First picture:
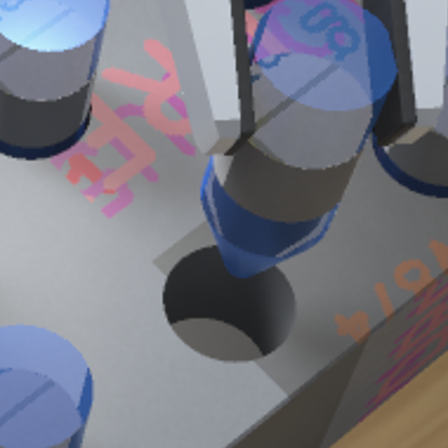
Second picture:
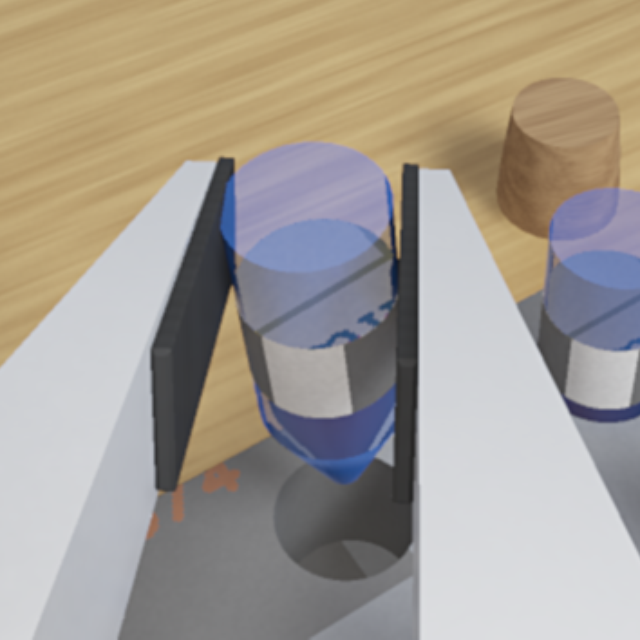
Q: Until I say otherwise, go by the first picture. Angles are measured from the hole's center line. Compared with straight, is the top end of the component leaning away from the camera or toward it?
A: Away

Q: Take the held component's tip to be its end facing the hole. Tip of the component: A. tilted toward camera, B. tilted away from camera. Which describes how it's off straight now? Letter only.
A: A

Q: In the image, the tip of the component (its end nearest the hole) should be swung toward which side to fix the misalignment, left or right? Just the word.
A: right

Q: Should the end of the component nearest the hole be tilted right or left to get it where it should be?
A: right
